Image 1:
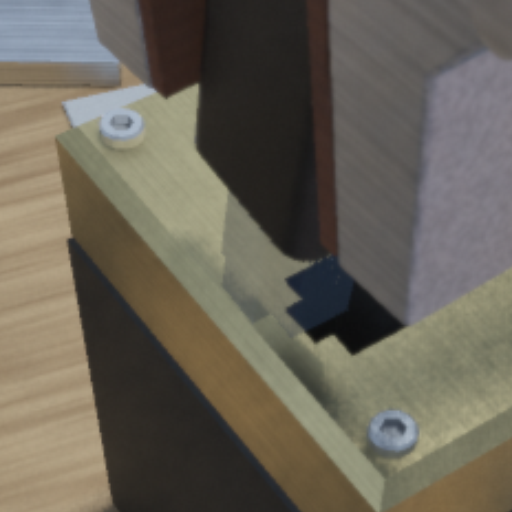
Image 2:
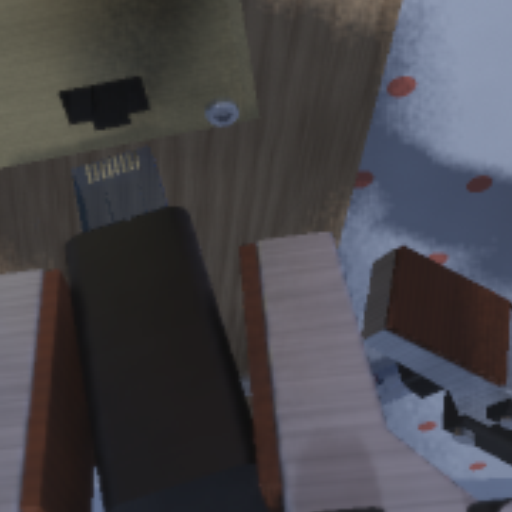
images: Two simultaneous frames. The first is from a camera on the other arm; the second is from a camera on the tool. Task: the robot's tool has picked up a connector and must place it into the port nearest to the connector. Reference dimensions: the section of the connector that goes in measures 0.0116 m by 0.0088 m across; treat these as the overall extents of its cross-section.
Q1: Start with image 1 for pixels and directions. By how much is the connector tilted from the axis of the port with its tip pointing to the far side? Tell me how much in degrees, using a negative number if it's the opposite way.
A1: 4.5

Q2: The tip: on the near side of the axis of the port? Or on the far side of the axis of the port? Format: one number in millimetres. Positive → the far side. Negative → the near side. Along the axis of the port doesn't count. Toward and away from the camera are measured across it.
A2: -4

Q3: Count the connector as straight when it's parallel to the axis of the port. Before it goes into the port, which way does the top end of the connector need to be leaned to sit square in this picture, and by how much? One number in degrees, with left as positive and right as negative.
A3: 6.2°

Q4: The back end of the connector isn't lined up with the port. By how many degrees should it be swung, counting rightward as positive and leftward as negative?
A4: -6.2°

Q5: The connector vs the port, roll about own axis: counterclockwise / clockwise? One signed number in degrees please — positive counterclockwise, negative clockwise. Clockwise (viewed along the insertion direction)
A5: 1.5
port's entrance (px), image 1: (345,302)
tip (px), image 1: (283,282)
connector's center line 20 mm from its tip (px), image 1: (309,135)
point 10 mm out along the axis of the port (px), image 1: (349,232)
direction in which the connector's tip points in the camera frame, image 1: [-0.18, 0.42, 0.89]
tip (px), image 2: (115,171)
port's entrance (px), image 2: (104,100)
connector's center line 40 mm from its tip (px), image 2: (174,424)
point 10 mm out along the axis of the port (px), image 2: (107,151)
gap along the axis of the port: 7 mm
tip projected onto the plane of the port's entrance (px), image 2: (113,135)
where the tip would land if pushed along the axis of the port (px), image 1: (283,331)
